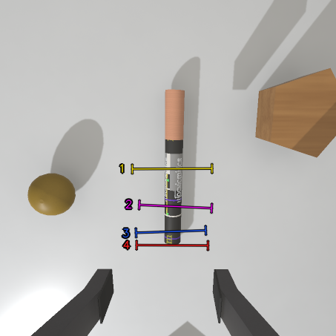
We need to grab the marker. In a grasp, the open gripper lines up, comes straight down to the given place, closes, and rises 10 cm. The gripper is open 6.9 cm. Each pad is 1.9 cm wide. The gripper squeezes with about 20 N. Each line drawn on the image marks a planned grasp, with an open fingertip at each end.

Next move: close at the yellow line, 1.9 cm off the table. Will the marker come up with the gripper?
No.
